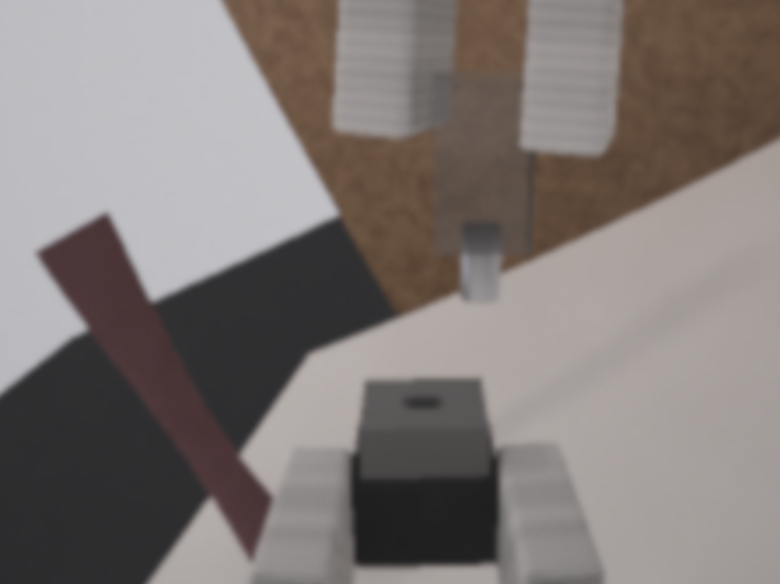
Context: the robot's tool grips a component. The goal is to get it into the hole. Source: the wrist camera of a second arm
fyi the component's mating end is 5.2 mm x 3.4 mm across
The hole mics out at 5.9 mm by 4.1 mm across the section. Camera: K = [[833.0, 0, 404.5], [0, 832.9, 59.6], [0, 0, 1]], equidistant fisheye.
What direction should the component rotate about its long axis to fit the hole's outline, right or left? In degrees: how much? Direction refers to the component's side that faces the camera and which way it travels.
Can't tell exactly from this view: probably between 29 degrees left and 13 degrees right. I'd look again from closer, or from another side.

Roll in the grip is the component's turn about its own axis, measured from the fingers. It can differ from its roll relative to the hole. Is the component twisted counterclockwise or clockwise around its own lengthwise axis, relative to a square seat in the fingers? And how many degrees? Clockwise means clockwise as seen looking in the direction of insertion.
Hard to tell from this view: probably between 16 degrees clockwise and 26 degrees counterclockwise. A closer look or another angle would help.

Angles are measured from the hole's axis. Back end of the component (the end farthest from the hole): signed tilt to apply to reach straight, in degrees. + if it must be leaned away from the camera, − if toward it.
4°

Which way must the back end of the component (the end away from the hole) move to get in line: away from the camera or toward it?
Away from the camera

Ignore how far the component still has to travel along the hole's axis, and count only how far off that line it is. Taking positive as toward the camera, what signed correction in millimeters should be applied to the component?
-5 mm

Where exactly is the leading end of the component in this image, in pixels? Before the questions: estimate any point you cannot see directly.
(480,298)

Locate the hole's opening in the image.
(423,402)

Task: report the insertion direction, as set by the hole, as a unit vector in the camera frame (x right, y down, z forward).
[0.02, 1.00, 0.07]

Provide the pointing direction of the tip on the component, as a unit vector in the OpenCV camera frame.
[0.01, 0.99, 0.14]

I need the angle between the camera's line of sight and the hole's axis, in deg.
62

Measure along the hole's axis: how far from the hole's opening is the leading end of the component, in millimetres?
18 mm

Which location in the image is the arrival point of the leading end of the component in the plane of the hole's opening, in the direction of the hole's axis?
(479,418)

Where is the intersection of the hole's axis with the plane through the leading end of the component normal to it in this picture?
(421,285)
